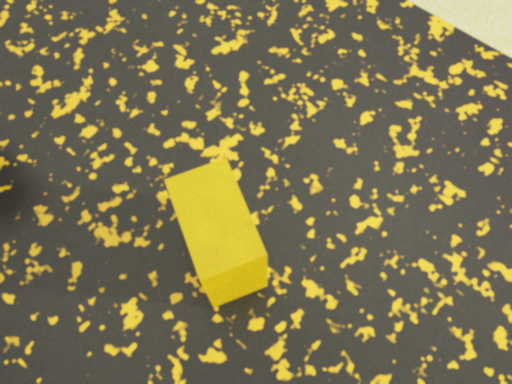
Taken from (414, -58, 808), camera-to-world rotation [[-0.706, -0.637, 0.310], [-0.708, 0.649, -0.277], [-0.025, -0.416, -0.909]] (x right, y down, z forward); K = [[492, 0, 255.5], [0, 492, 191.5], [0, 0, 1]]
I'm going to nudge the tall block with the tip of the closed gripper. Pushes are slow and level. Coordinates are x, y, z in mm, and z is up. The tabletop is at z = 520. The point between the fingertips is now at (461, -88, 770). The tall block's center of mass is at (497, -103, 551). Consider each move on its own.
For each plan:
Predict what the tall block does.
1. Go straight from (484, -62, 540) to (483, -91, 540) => It slides, and turns counterclockwise by about 15° (seen from above).
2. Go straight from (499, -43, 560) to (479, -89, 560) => It slides, and turns counterclockwise by about 20° (seen from above).
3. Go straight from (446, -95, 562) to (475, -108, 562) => It slides, and turns counterclockwise by about 20° (seen from above).
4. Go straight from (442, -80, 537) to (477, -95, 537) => It slides along with almost no turn.
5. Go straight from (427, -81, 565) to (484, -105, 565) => It slides, and turns counterclockwise by about 15° (seen from above).
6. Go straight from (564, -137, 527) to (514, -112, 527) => It slides along with almost no turn.
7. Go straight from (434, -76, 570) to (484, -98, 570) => It slides along with almost no turn.
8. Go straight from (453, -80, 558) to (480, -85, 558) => It slides, and turns clockwise by about 15° (seen from above).
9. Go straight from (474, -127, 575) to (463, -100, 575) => It slides, and turns clockwise by about 20° (seen from above).
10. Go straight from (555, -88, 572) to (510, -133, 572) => It slides, and turns clockwise by about 45° (seen from above).
